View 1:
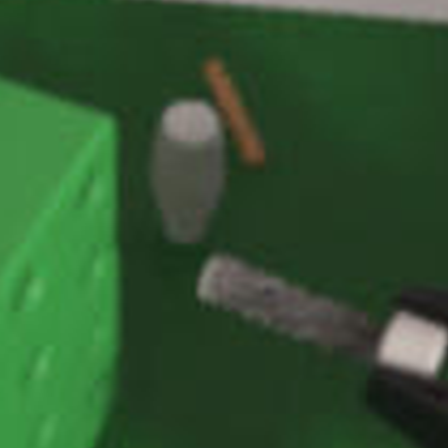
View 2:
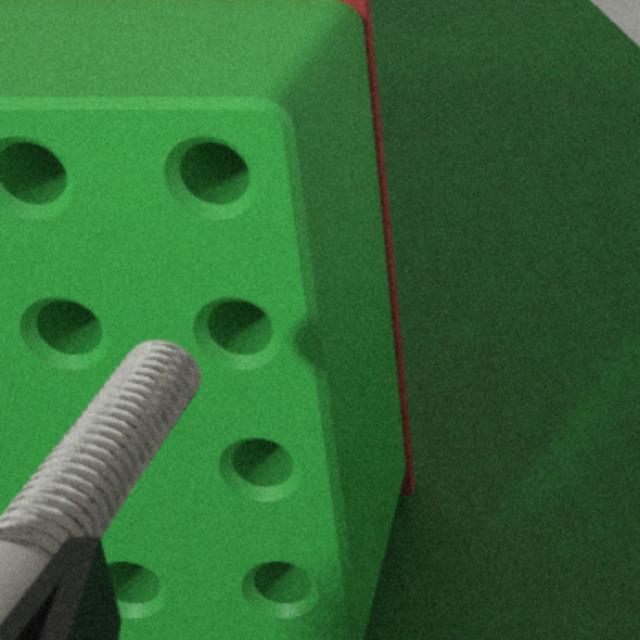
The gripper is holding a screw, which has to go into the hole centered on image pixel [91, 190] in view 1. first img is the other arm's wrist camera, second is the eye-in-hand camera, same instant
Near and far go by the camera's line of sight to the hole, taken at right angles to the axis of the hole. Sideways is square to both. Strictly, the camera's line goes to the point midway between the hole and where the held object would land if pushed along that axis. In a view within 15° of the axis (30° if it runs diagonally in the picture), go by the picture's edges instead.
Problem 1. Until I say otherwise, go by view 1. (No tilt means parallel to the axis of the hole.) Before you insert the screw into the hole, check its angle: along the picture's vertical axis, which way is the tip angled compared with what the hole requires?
Up

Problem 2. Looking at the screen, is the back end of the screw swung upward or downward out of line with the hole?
downward

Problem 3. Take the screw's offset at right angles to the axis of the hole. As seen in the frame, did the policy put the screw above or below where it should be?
Below

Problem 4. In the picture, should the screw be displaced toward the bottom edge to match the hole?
No

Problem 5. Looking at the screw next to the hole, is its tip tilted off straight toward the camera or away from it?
Its tip is tilted off away from the camera.

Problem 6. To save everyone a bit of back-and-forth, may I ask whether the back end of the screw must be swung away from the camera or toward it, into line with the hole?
Away

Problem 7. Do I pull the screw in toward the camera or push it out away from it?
Pull it in toward the camera, 14.9 mm.

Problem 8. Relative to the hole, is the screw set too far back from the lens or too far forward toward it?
Too far back from the lens, 14.9 mm.

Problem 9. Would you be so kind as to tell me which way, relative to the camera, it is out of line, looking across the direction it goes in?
Away from the camera
